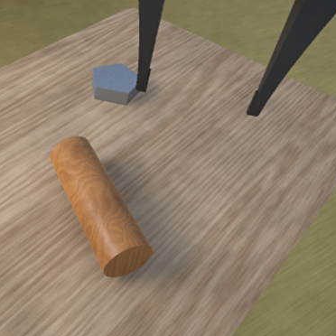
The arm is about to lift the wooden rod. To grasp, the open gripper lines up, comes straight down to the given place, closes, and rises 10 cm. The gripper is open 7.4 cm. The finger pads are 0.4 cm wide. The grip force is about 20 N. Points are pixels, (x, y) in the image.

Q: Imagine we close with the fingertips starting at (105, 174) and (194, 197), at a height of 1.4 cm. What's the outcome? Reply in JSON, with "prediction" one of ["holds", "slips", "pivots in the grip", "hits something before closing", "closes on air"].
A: {"prediction": "hits something before closing"}
